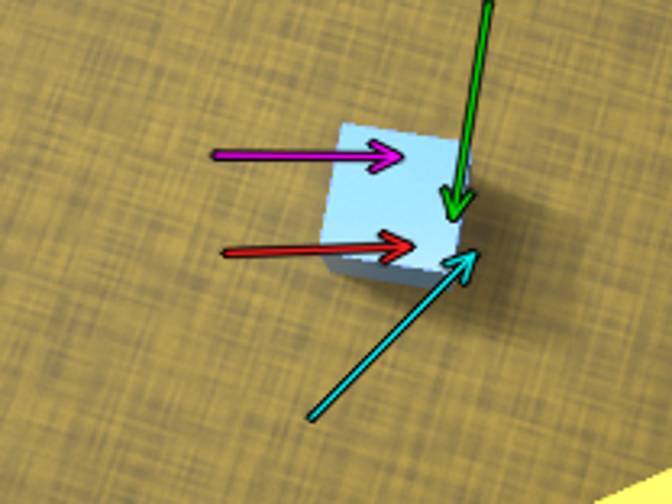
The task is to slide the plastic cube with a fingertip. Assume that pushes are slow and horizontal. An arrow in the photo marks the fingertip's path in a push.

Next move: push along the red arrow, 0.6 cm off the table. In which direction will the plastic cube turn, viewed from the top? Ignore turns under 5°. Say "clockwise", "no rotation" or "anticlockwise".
anticlockwise
